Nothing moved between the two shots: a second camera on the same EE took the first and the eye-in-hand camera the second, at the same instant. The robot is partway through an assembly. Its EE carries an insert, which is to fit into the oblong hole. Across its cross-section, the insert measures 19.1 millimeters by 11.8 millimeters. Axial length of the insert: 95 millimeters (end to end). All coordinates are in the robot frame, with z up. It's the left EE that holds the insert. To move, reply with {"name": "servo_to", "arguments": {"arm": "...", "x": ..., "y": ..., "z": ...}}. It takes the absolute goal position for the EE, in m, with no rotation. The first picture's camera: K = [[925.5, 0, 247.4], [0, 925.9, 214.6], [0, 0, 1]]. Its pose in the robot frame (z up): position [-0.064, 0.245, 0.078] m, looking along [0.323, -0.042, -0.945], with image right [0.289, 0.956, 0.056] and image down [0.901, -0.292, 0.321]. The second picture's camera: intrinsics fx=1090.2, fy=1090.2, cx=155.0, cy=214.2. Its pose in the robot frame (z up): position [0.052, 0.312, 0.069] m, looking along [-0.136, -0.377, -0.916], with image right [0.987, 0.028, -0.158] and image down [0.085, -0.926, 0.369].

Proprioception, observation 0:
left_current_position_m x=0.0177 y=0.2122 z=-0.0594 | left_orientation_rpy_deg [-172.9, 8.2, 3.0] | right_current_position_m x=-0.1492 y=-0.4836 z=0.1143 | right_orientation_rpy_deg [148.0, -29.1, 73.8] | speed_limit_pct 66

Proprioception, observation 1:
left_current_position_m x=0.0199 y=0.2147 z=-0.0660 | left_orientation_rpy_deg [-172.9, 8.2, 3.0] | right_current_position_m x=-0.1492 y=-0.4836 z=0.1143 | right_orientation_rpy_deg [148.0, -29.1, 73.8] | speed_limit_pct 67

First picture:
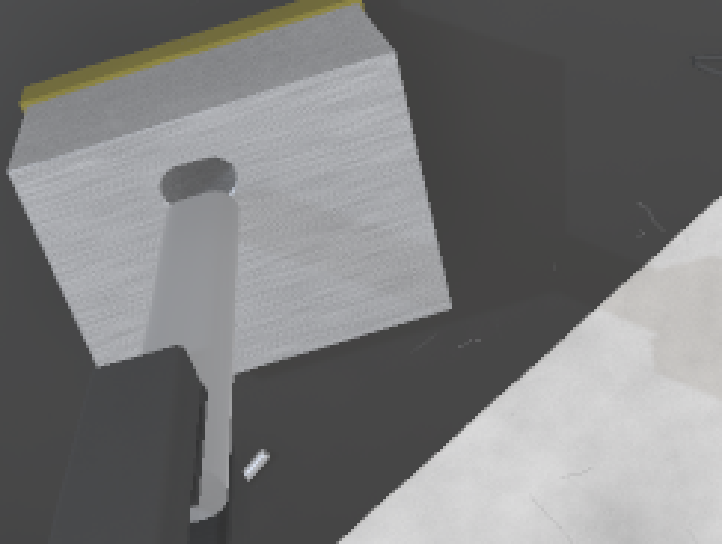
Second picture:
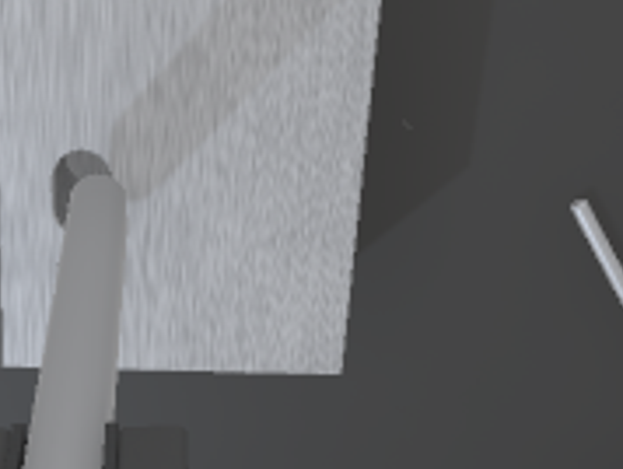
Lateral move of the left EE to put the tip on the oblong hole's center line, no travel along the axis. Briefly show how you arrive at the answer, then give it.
Now at x=0.0199 y=0.2147 z=-0.0660
Move by x=-0.0042 y=0.0009 z=0.0007
x: 0.0199 - 0.0042 = 0.0157
y: 0.2147 + 0.0009 = 0.2156
z: -0.0660 + 0.0007 = -0.0653
So: {"name": "servo_to", "arguments": {"arm": "left", "x": 0.0157, "y": 0.2156, "z": -0.0653}}
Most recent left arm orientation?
[-172.9, 8.2, 3.0]
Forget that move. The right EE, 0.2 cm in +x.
{"name": "servo_to", "arguments": {"arm": "right", "x": -0.1472, "y": -0.4836, "z": 0.1143}}
